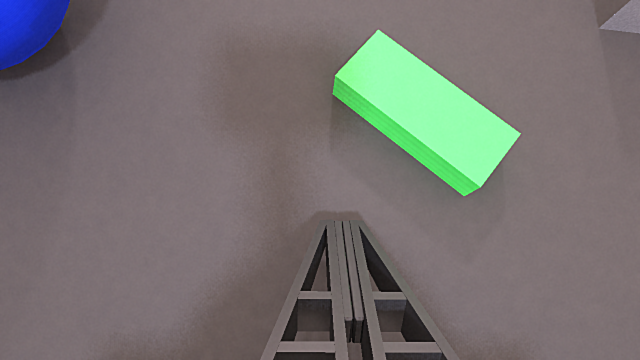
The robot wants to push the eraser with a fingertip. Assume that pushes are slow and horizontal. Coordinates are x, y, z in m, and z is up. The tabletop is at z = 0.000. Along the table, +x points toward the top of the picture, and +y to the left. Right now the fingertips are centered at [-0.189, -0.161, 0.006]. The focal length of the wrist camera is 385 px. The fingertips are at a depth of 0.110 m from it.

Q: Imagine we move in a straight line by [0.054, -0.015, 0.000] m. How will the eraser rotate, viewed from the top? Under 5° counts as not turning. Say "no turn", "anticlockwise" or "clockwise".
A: clockwise

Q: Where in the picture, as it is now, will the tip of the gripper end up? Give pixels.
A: [386, 64]

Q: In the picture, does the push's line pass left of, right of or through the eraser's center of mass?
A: Left of it

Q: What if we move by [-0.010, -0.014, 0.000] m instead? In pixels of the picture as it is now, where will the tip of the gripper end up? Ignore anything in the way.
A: [390, 267]
